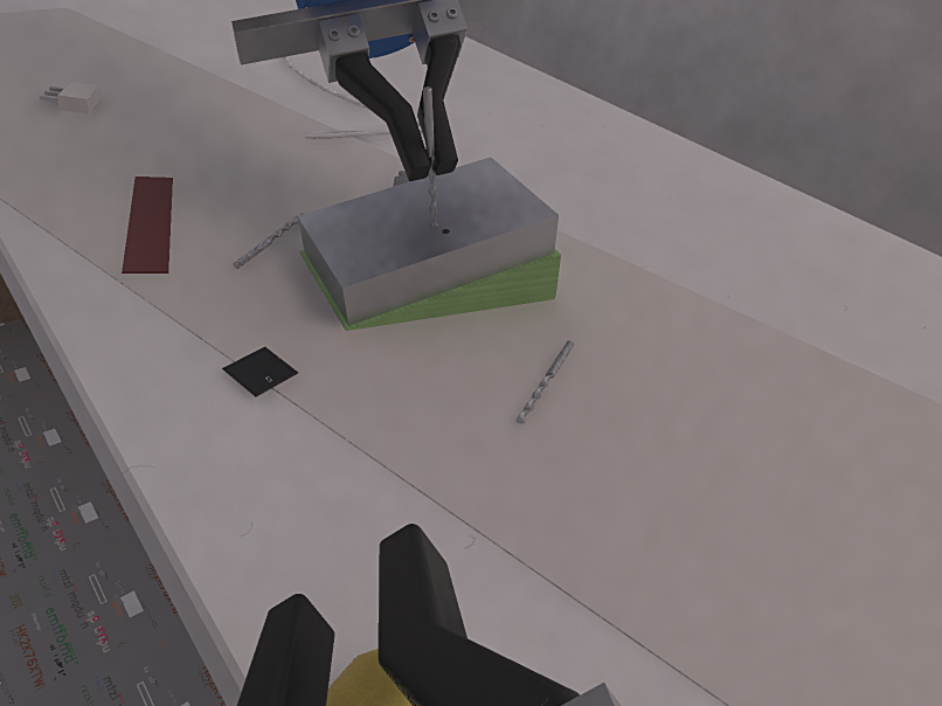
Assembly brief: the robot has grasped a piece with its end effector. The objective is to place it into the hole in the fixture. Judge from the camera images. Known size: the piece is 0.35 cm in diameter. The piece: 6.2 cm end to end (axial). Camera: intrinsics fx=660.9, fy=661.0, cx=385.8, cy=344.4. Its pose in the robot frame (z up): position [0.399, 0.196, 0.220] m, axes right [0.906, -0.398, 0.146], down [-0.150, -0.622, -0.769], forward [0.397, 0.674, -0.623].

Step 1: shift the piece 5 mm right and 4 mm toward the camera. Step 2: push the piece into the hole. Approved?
Yes. It's already straight, so go ahead.
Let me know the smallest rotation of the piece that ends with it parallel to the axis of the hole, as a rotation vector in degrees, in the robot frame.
[1, 0, 0]
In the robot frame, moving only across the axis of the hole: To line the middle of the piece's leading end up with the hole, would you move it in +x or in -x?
+x
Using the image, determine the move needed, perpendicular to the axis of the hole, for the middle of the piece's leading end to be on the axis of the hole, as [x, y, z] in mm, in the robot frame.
[2.5, -6.2, 0.6]
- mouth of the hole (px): (445, 231)
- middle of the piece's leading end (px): (434, 225)
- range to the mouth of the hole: 29.4 cm
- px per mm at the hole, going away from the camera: 1.3
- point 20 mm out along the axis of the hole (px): (444, 191)
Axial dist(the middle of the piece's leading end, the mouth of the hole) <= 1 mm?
yes
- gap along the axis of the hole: 0 mm
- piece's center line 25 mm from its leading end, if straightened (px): (432, 175)
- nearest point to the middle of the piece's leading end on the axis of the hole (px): (445, 231)
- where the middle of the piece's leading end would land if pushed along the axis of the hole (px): (434, 225)
